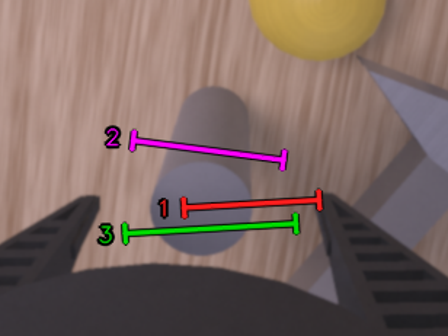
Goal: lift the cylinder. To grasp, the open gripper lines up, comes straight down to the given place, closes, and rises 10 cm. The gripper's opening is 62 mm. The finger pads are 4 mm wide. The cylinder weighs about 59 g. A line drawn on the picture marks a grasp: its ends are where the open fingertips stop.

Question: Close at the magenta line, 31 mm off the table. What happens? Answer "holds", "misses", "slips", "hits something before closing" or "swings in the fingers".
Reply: holds
